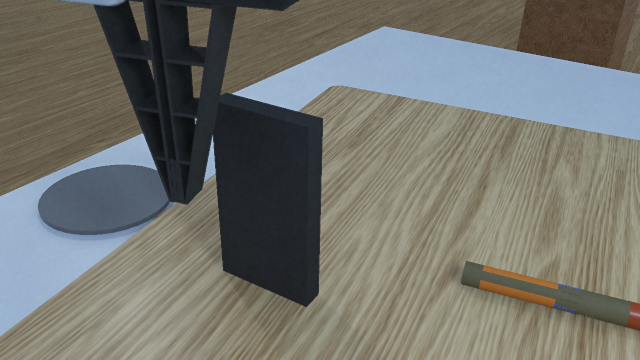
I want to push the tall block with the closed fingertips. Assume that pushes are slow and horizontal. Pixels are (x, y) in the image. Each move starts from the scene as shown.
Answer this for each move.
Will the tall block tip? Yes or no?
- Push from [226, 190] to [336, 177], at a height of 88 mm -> Yes
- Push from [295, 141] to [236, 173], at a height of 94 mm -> Yes
